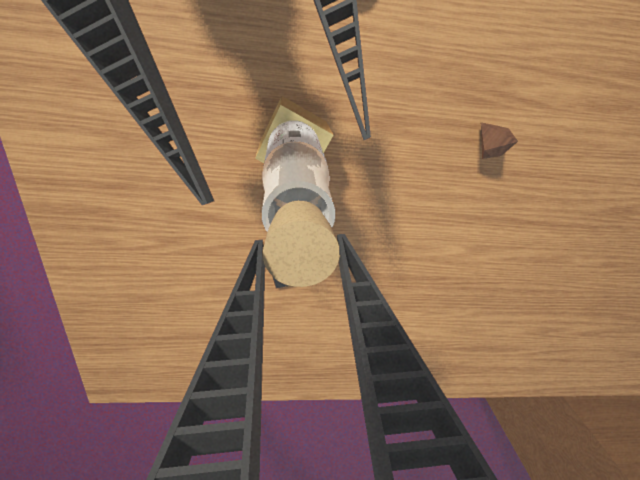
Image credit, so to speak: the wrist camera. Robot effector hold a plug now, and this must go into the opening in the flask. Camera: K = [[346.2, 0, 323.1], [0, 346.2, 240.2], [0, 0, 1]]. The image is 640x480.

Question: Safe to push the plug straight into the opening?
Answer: Yes. It's lined up and straight, so guide it straight in.
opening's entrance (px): x=298, y=216
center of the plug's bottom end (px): x=299, y=224
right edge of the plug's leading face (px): x=325, y=223
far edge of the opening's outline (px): x=300, y=242
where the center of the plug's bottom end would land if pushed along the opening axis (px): x=298, y=216
